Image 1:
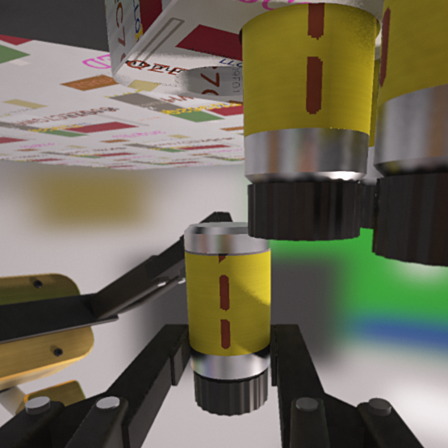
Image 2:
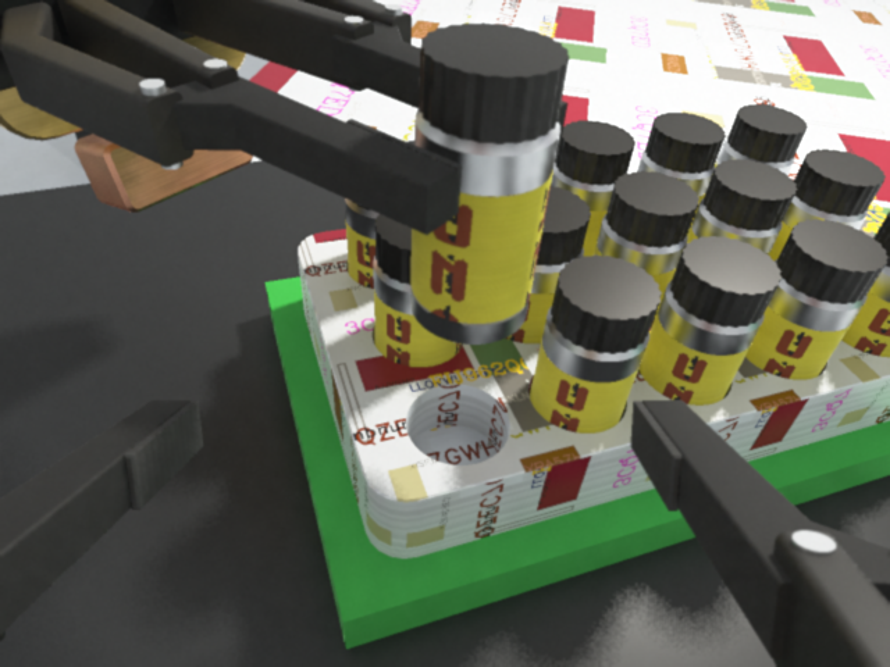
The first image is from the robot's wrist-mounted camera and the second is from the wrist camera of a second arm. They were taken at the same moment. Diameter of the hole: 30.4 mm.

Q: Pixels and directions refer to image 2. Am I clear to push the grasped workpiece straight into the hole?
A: Yes. It's lined up and straight, so slide it straight in.
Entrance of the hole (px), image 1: (223, 82)
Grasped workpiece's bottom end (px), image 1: (227, 224)
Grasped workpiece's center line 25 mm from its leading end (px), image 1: (229, 297)
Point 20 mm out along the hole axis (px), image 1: (225, 152)
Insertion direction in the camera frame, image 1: [-0.01, -0.97, -0.25]
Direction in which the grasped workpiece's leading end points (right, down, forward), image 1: [-0.01, -0.97, -0.24]
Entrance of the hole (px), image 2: (458, 422)
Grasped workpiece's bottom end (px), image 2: (468, 310)
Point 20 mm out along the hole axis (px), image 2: (463, 375)
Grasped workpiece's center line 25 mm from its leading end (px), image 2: (477, 224)
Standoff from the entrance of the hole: 42.5 mm
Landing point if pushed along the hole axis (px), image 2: (456, 421)
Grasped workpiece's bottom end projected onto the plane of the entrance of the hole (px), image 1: (223, 82)
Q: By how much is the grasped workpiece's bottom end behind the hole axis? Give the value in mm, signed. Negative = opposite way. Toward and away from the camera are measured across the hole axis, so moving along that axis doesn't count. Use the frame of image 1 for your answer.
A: -0.7
